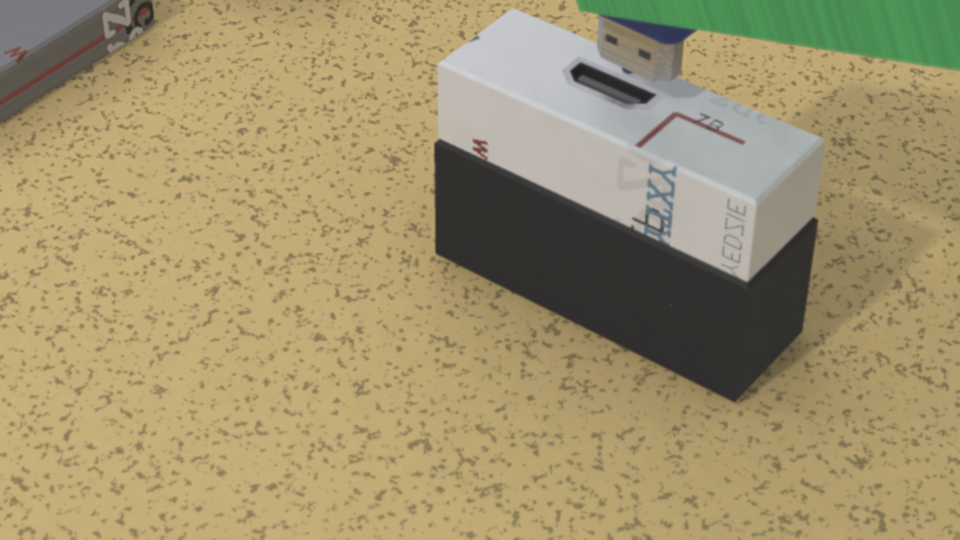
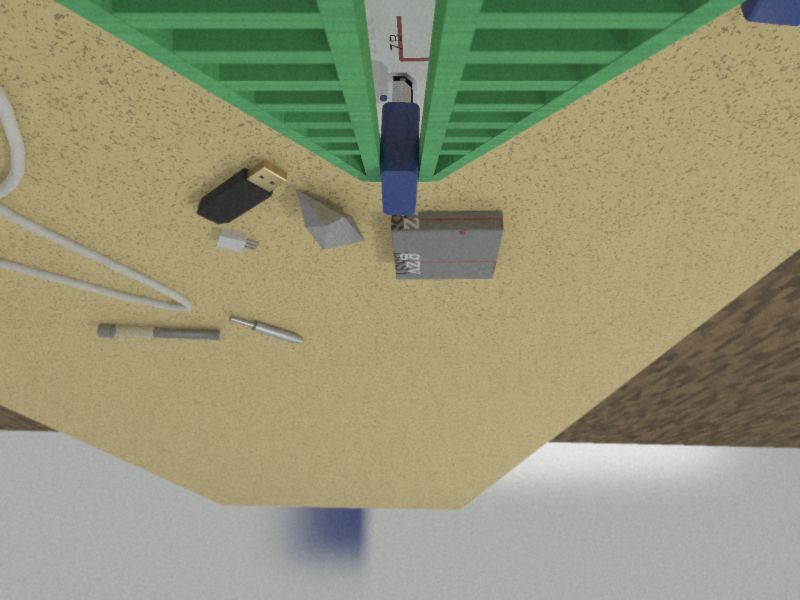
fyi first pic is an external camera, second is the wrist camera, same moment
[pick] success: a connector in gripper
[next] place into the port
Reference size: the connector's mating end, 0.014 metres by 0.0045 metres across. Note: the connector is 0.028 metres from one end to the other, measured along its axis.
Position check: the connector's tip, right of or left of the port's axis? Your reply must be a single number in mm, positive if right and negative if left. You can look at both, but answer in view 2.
-0.4
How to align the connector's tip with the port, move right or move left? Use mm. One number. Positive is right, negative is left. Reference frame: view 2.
0.4
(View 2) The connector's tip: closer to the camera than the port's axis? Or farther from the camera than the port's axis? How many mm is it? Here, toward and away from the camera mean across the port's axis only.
4.3 mm closer
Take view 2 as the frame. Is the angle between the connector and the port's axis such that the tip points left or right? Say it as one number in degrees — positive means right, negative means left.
1
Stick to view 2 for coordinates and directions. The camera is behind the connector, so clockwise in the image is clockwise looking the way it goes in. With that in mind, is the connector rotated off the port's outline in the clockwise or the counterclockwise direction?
It's rotated off in the clockwise direction.
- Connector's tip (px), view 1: (635, 64)
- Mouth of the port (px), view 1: (609, 85)
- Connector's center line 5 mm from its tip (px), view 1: (637, 36)
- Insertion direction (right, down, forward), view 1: [-0.01, 0.76, 0.65]
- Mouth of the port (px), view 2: (403, 97)
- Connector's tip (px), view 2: (402, 101)
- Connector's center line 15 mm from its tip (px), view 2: (400, 148)
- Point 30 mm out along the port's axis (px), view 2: (402, 190)
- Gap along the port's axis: 5.8 mm
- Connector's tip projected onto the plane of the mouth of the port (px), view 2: (402, 84)
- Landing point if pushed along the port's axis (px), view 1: (633, 95)
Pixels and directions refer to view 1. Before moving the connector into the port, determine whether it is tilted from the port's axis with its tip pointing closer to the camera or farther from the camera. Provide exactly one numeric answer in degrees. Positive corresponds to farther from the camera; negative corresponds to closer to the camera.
-1
